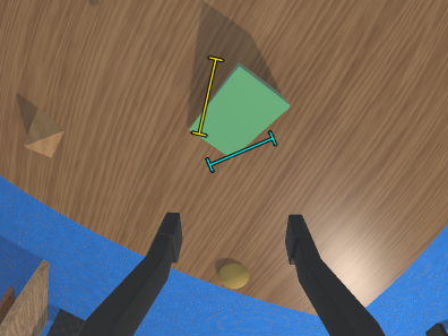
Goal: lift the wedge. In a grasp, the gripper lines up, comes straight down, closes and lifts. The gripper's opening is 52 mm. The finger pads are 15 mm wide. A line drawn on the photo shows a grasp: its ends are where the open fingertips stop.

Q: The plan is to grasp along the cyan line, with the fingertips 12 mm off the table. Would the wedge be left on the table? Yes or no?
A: Yes
